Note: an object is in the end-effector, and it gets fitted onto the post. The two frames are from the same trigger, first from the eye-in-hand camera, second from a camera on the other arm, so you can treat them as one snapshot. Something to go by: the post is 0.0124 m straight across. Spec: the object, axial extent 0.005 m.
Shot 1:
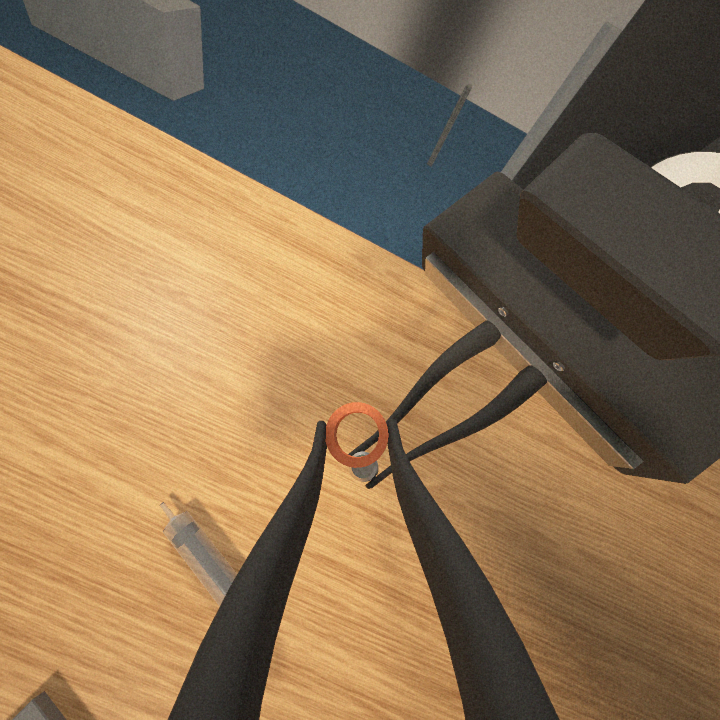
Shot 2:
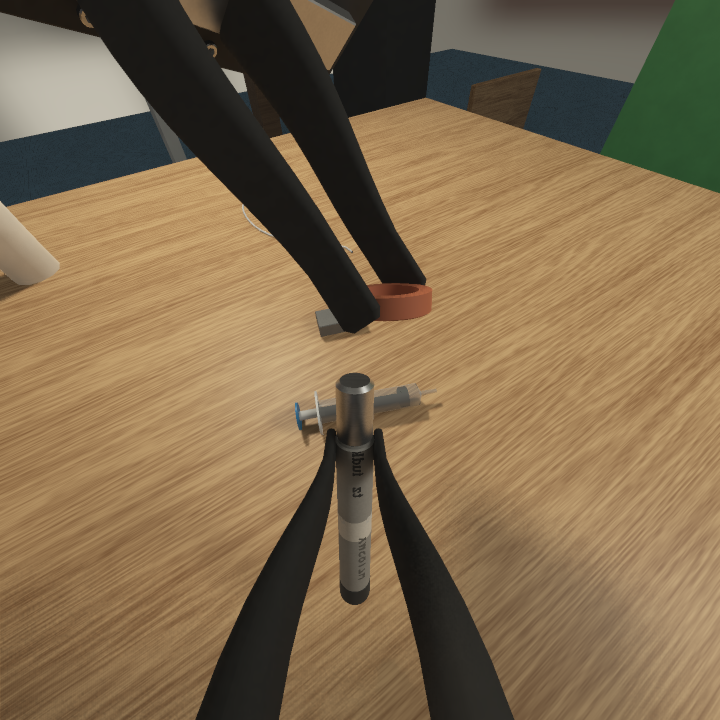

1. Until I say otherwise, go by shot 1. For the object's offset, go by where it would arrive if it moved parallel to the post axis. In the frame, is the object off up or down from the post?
up

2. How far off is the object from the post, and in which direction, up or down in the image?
10.7 mm up

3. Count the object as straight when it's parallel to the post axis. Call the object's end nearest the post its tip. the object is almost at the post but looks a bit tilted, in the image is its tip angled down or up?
its tip is angled up.

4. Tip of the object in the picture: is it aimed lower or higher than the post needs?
higher

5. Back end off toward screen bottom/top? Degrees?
Toward screen bottom, 5.0°

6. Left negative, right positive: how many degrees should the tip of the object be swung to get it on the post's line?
-2.5°

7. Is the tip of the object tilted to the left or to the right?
The tip is tilted to the right.
